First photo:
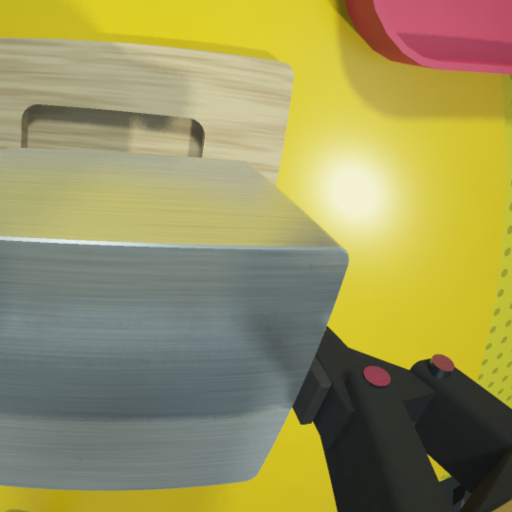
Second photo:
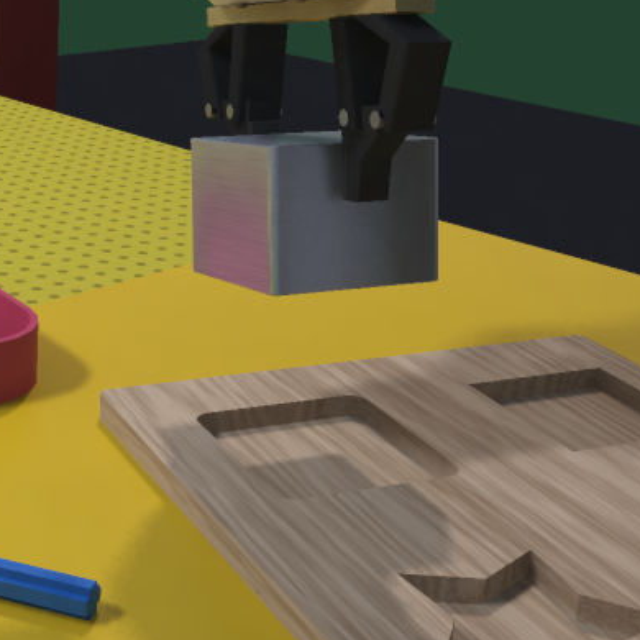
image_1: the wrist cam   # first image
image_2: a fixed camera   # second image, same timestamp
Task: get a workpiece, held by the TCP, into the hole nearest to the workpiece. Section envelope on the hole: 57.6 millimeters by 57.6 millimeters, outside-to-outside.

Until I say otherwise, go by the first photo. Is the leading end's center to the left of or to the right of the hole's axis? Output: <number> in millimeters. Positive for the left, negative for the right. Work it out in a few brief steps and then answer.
Leading end at [121, 267], hole at [105, 198]
Gap along the axis ≈ 47.6 mm
Pushed straight in, it lands at [137, 194]
Its miss has a component of 28.8 px to the right
Scale that way ≈ 3.12 px/mm
Offset = 28.8 / 3.12 = 9.2 mm
Answer: -9.2
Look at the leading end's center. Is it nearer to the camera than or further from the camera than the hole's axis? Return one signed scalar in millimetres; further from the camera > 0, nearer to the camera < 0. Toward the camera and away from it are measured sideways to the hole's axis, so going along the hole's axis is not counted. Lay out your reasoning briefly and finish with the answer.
The first photo: leading end at [121, 267], hole at [105, 198]
The second photo: leading end at [311, 275], hole at [323, 443]
Let g be the gap along the axis, d the offset away from the first photo's camera, and s the offset to the right in the first photo
s ≈ 9.2 mm
In the first photo it looks 12.8 mm out along the axis: 0.37 g + 0.92 d - 0.08 s = 12.8
In the second photo it looks 46.3 mm out along the axis: 0.91 g + 0.14 d + 0.39 s = 46.3
Solving: g = 47.6 mm, d = -4.4 mm
Answer: -4.4
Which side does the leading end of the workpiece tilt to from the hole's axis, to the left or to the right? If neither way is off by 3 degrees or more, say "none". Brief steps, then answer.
Leading end at [121, 267]
30 mm back along its center line: [134, 360]
If it were straight, that would be at [100, 357]
The difference has a component of 33.1 px to the right
At about 6.18 px/mm, that's 33.1 / 6.18 = 5.4 mm
Its rear end leans asin(5.4 / 30) = 10° that way, so its leading end points to the left
Answer: Left
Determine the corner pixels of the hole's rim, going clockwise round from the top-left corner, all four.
[21, 103], [206, 120], [182, 285], [21, 264]
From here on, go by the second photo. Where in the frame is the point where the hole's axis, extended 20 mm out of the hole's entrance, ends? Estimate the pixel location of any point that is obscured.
[329, 378]
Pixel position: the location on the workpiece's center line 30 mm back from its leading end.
[310, 170]
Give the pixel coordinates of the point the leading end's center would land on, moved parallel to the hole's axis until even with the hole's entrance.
[299, 430]
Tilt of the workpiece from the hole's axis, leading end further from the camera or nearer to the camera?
Nearer
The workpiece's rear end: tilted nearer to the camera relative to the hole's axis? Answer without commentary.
No
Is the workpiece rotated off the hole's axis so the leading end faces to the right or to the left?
Right
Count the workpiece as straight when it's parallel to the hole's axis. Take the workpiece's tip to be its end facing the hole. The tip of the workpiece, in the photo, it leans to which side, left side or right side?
right
